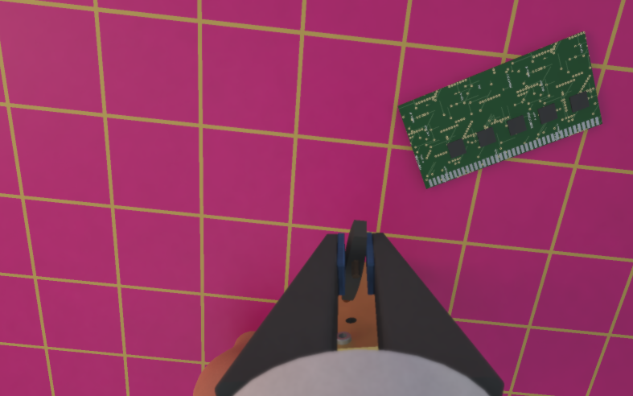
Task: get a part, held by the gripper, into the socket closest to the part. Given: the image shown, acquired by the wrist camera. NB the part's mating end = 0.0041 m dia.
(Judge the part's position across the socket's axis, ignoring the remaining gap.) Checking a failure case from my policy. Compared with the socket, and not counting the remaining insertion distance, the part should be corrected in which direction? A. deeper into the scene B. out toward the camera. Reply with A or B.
B
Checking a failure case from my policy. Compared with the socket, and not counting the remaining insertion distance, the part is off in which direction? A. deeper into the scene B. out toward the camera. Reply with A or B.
A
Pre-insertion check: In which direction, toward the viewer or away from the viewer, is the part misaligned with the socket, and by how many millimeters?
Away from the viewer, 6.6 mm
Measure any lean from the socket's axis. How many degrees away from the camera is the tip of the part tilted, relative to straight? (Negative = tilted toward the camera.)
27°
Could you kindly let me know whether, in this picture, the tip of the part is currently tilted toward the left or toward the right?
The tip is tilted toward the left.
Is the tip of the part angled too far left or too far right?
Too far left
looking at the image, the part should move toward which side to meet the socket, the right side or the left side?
the right side
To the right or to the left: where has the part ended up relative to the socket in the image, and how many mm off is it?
To the left, 1.3 mm
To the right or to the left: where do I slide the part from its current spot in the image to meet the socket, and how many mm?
To the right, 1.3 mm
